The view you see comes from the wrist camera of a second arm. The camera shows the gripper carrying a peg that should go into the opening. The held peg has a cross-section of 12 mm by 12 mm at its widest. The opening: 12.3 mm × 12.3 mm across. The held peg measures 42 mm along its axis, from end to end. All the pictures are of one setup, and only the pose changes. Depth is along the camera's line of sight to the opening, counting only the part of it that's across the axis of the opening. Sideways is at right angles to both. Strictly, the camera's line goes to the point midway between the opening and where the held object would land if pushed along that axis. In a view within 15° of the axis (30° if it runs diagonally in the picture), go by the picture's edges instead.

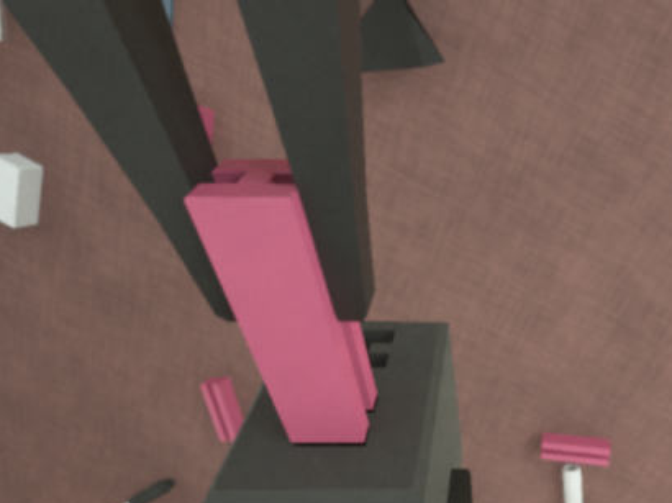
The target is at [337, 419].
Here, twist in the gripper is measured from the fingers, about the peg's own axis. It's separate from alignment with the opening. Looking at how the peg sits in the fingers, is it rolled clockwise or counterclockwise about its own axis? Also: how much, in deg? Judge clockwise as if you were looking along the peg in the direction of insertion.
0.0 deg

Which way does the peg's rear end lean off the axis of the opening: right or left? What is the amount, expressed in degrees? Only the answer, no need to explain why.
0.0 deg

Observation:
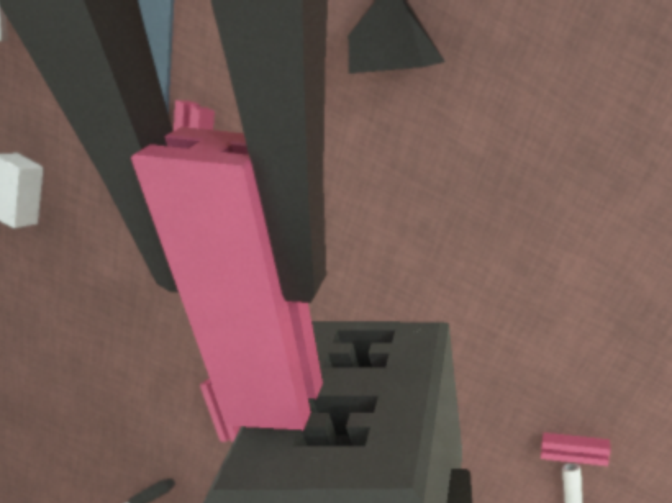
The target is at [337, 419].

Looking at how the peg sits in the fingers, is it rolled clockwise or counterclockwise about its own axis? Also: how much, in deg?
0.0 deg

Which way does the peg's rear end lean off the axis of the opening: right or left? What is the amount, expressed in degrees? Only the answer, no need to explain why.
Right, 6.2 deg

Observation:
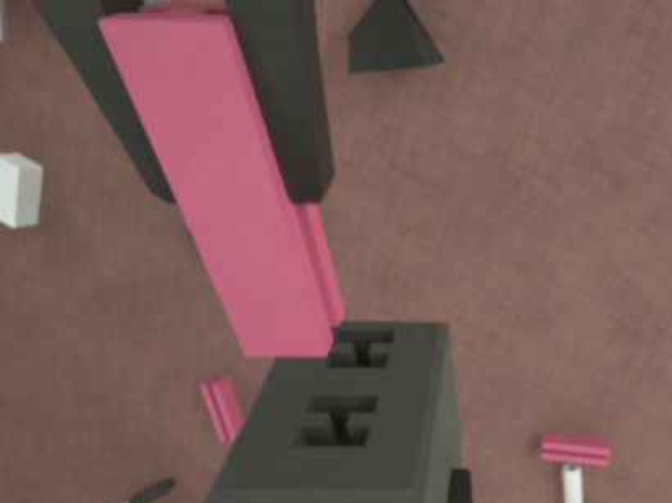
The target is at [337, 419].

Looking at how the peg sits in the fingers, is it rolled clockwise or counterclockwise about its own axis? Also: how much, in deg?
0.0 deg

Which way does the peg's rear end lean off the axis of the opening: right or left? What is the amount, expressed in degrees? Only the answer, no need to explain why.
Right, 0.3 deg

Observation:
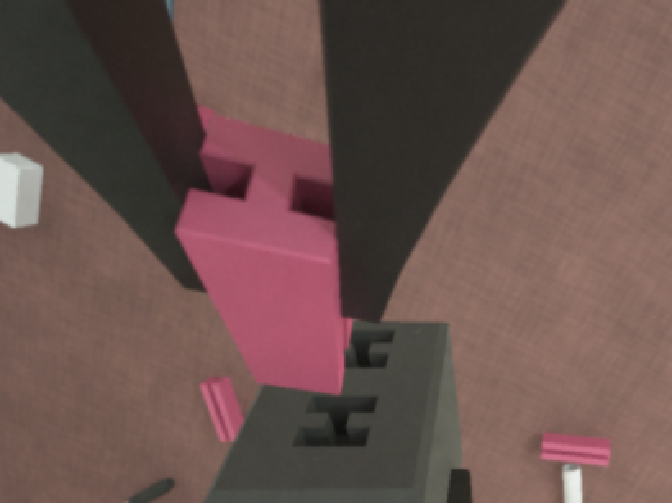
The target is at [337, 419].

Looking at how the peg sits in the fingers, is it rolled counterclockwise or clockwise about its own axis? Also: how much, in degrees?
0.0 deg

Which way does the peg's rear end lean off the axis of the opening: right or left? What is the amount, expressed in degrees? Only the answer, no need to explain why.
Right, 2.6 deg

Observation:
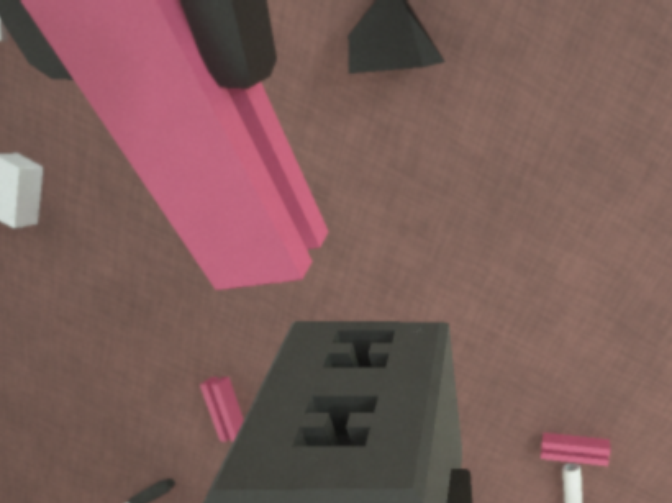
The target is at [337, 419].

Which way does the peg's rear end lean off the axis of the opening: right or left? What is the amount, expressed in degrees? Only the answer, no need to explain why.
Left, 9.2 deg

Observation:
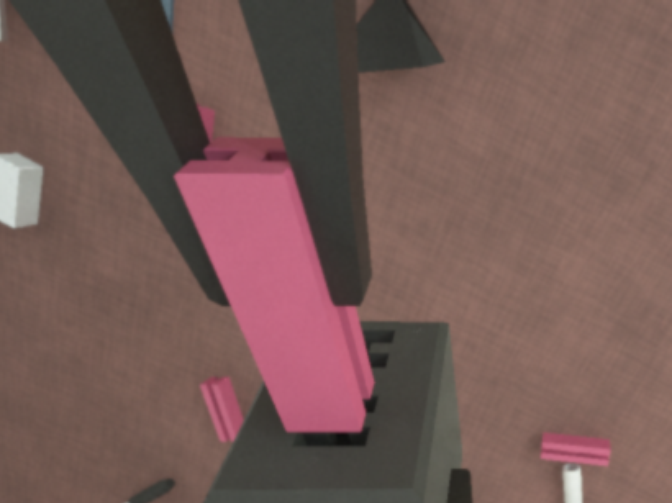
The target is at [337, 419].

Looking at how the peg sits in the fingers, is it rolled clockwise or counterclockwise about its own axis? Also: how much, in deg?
0.0 deg

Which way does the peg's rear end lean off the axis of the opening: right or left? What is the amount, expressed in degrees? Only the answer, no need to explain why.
0.0 deg

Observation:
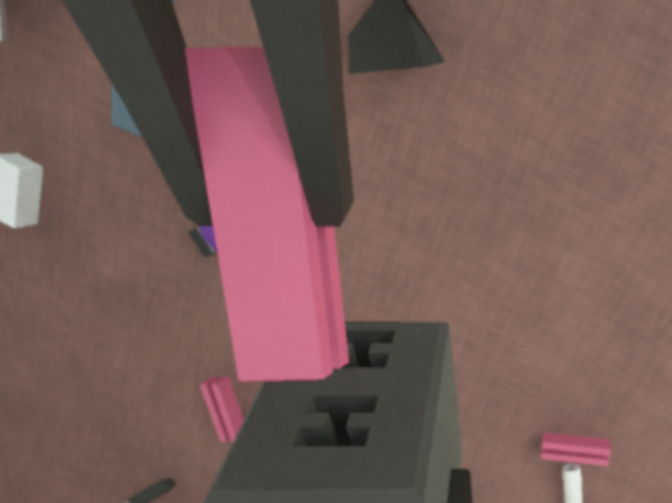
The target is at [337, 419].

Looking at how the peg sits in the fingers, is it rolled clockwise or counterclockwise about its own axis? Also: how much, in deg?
Clockwise, 0.4 deg

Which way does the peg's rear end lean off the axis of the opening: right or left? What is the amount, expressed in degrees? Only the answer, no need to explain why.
Right, 11.3 deg
